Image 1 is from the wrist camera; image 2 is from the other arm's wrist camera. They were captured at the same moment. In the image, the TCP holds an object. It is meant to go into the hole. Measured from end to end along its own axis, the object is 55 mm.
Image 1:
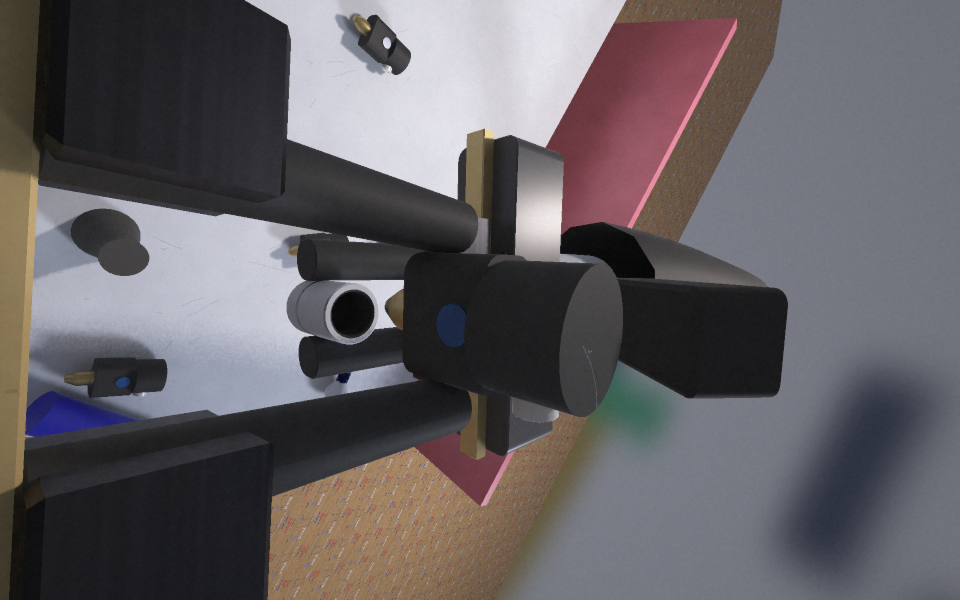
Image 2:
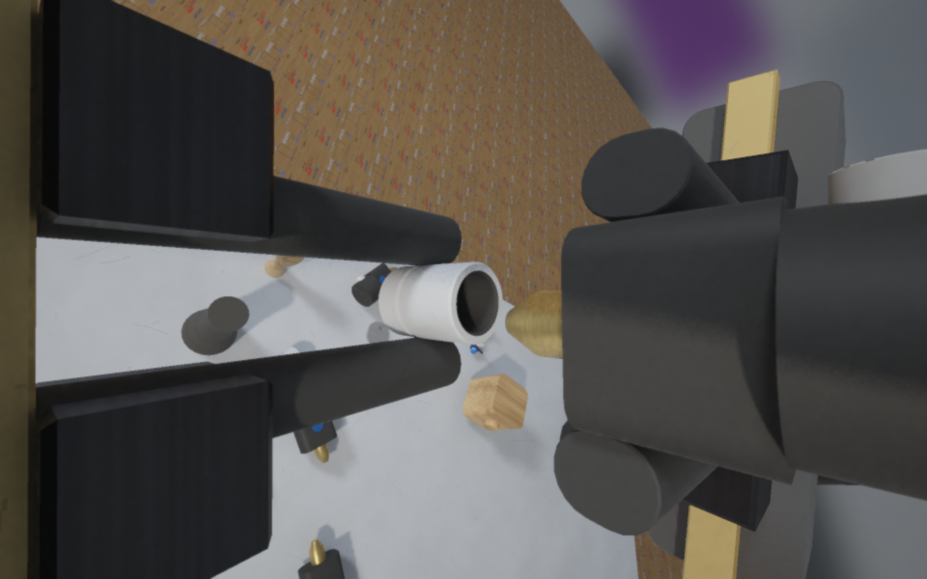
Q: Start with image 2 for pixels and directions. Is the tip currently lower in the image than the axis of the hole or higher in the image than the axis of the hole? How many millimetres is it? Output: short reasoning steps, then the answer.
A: Tip at (513,321), hole at (478,303)
Gap along the axis ≈ 11.5 mm
Pushed straight in, it lands at (464,318)
Its miss has a component of 15.9 px down in the image
Scale that way ≈ 5.06 px/mm
Offset = 15.9 / 5.06 = 3.1 mm
Answer: lower, 3.1 mm
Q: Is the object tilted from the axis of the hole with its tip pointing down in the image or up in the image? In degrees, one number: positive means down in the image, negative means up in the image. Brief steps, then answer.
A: Tip at (513,321)
30 mm back along its center line: (718,332)
If it were straight, that would be at (720,336)
The difference has a component of 4.5 px up in the image
At about 8.5 px/mm, that's 4.5 / 8.5 = 0.5 mm
Its tail end leans asin(0.5 / 30) = 1° that way, so its tip points down in the image
Answer: 1
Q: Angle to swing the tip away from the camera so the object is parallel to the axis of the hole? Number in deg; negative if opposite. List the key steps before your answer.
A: Tip at (513,321)
30 mm back along its center line: (718,332)
If it were straight, that would be at (720,336)
The difference has a component of 2.0 px closer to the camera
At about 1.53 px/mm, that's 2.0 / 1.53 = 1.3 mm
Its tail end leans asin(1.3 / 30) = 2° that way, so its tip points farther from the camera
Answer: -2
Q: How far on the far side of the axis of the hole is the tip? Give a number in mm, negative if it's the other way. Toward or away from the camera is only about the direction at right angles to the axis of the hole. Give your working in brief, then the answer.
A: Image 2: tip at (513,321), hole at (478,303)
Image 1: tip at (391,306), hole at (353,313)
Let g be the gap along the axis, d the offset away from image 2's camera, and s the offset downward in image 2
s ≈ 3.1 mm
In image 2 it looks 6.1 mm out along the axis: 0.76 g + 0.65 d - 0.02 s = 6.1
In image 1 it looks 8.9 mm out along the axis: 0.52 g - 0.84 d - 0.15 s = 8.9
Solving: g = 11.5 mm, d = -4.0 mm
Answer: -4.0
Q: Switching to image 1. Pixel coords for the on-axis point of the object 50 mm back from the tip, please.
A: (569,335)
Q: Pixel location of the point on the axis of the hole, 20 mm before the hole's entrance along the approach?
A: (398,322)
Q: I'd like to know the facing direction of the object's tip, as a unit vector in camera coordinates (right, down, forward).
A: [-0.78, -0.10, 0.62]
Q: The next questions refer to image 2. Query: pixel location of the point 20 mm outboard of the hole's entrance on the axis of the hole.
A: (570,306)
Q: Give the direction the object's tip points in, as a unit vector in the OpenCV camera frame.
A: [-0.70, 0.02, 0.71]
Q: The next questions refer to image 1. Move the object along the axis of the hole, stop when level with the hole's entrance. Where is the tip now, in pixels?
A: (367,302)
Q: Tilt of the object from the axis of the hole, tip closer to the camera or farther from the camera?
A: closer
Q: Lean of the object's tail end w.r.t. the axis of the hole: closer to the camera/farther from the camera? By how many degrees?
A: farther, 3°
